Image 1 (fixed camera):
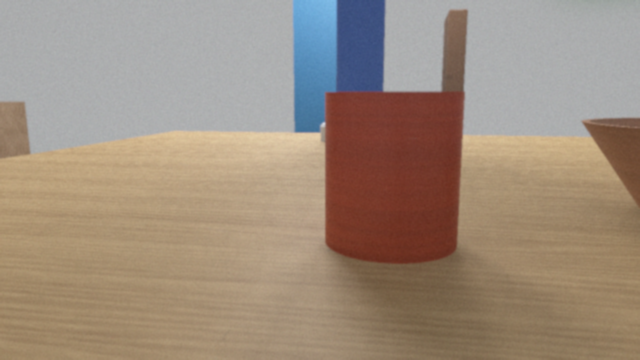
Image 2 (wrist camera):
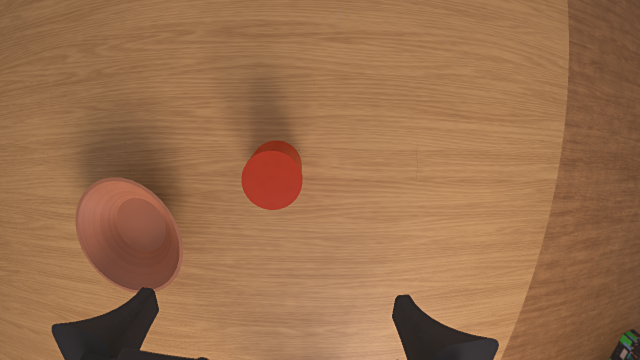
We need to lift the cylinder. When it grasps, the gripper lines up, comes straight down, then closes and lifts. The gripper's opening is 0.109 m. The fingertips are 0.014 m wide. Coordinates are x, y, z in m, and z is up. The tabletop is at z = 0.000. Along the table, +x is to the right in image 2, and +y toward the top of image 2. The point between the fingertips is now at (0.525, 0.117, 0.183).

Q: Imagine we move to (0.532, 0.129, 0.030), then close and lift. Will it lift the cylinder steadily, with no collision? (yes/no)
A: yes
